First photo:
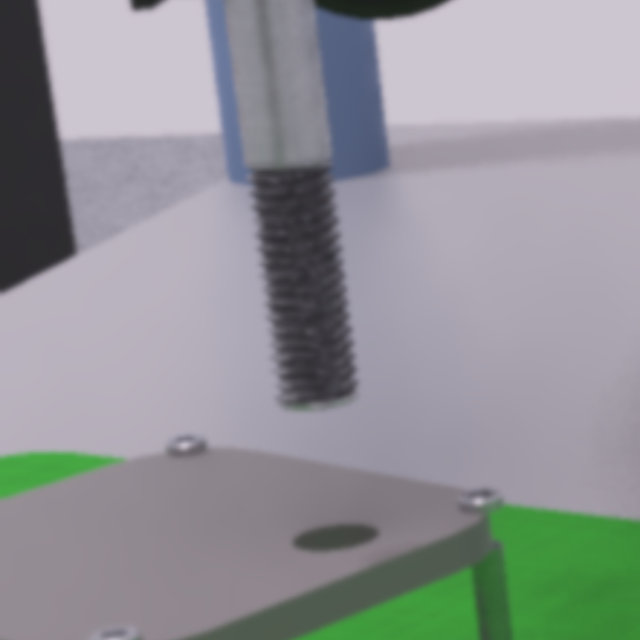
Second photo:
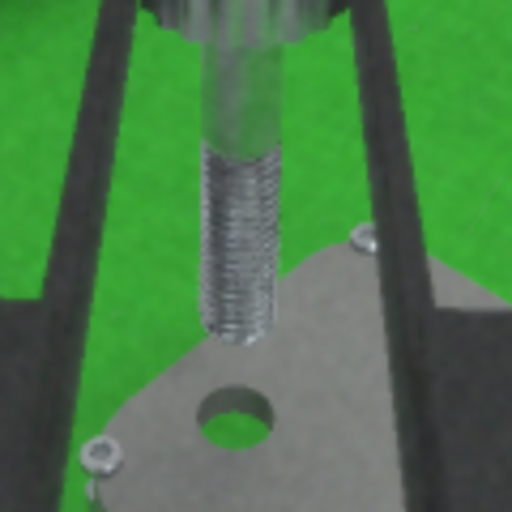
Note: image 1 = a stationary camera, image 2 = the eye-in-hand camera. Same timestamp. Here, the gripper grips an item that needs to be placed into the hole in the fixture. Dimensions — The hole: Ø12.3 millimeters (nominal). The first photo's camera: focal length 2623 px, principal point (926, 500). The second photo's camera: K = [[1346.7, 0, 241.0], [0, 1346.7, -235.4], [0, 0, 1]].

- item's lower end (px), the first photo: (318, 400)
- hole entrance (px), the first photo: (335, 537)
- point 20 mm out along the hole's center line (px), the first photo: (318, 402)
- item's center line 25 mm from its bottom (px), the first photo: (296, 225)
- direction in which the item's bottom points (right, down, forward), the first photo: [0.05, 0.95, 0.30]
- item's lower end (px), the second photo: (237, 317)
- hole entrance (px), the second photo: (235, 416)
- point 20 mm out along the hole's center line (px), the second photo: (237, 319)
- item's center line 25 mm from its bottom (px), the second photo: (240, 184)
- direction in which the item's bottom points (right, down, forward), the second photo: [-0.01, 0.93, 0.38]
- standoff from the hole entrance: 20.3 mm
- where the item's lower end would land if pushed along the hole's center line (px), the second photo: (235, 416)
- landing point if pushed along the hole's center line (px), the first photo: (335, 537)
